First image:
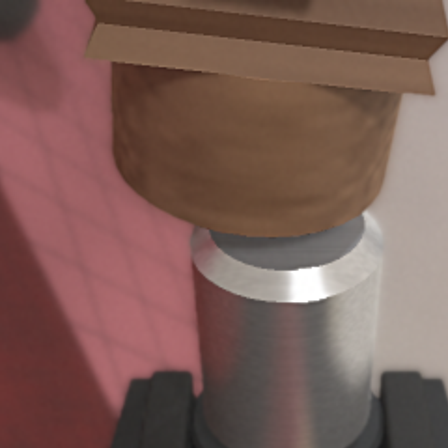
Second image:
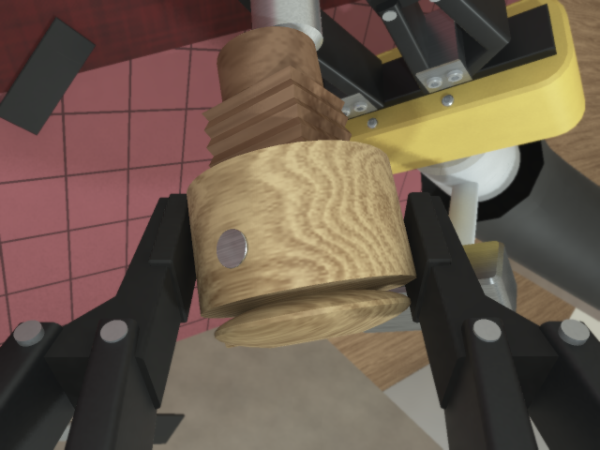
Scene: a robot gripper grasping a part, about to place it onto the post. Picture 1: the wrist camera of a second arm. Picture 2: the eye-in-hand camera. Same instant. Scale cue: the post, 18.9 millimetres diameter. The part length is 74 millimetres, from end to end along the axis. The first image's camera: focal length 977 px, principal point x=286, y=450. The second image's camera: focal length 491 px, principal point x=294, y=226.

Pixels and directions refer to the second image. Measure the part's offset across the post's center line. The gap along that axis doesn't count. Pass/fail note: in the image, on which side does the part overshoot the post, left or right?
Left

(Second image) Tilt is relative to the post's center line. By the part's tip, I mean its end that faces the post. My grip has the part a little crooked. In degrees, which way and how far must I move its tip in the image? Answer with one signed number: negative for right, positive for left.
-5°

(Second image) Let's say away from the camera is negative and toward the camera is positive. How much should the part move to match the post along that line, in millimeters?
-3 mm

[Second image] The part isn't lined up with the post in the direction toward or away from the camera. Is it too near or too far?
Too near

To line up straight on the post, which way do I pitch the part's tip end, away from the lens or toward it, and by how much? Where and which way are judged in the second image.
Toward the lens, 4°
